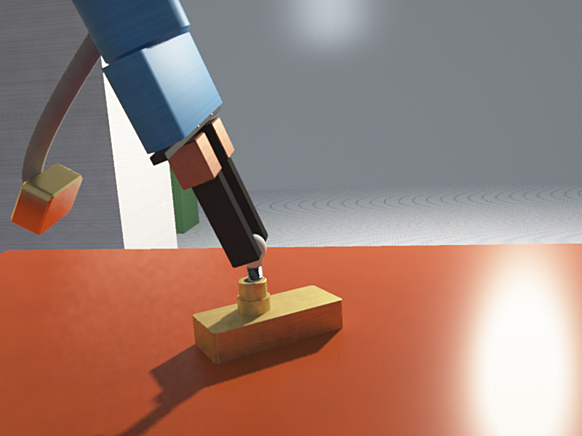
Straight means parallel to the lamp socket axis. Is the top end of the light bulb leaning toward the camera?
Yes
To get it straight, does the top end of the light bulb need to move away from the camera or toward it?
Away
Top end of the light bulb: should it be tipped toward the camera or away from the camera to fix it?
away
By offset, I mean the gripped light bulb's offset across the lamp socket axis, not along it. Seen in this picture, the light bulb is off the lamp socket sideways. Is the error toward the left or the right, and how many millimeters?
Toward the right, 2.7 mm
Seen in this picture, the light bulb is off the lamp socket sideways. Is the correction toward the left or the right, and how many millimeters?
Toward the left, 2.7 mm
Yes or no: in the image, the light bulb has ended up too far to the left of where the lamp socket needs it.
No
